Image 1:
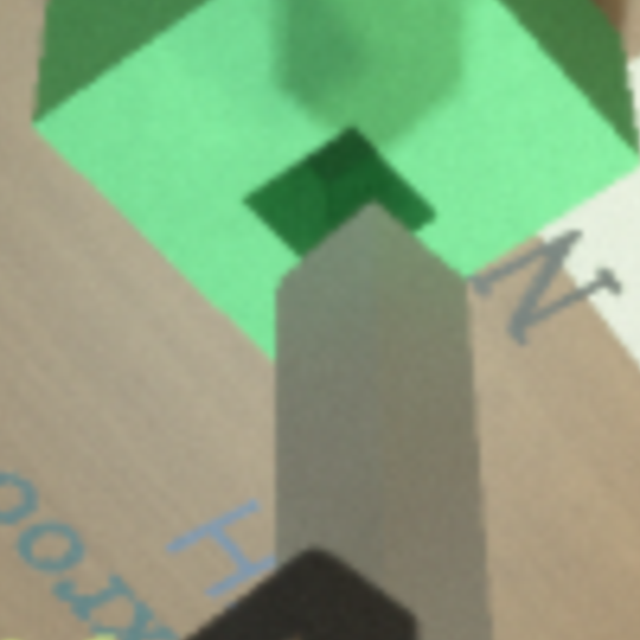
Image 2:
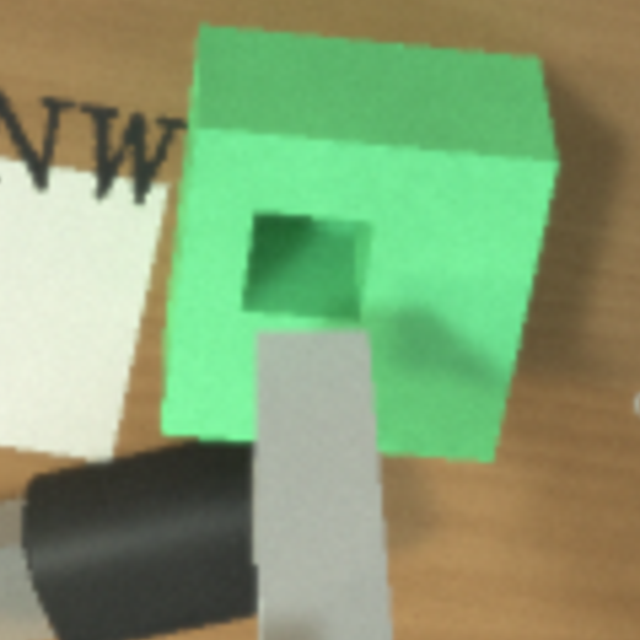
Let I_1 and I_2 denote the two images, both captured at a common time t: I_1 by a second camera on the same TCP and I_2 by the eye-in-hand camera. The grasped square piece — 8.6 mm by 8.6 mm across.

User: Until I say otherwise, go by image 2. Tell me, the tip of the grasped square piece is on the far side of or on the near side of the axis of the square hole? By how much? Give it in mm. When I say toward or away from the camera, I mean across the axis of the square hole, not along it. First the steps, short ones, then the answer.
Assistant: Image 2: tip at (310, 375), square hole at (307, 267)
Image 1: tip at (371, 279), square hole at (340, 208)
Let g be the gap along the axis, d the offset away from image 2's camera, and s the offset to the right in image 2
s ≈ 0.0 mm
In image 2 it looks 8.3 mm out along the axis: 0.56 g + 0.83 d = 8.3
In image 1 it looks 4.6 mm out along the axis: 0.57 g - 0.59 d - 0.57 s = 4.6
Solving: g = 10.8 mm, d = 2.7 mm
Answer: far side, 2.7 mm
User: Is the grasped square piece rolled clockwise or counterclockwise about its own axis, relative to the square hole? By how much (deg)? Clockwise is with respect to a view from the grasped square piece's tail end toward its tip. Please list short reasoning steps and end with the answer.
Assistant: Across its tip, its midline runs from (254, 376) to (366, 375)
Matched to the square hole, that would run from (254, 371) to (366, 380)
So it's rolled about 6° counterclockwise
Answer: counterclockwise, 6°
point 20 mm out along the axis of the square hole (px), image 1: (345, 392)
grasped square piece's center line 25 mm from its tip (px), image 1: (379, 533)
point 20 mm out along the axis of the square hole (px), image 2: (312, 421)
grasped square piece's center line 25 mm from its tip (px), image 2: (320, 592)
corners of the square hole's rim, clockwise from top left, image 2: (253, 211), (375, 222), (358, 321), (240, 311)
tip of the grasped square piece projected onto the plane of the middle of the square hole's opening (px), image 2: (307, 295)
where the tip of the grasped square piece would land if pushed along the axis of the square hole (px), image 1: (368, 183)
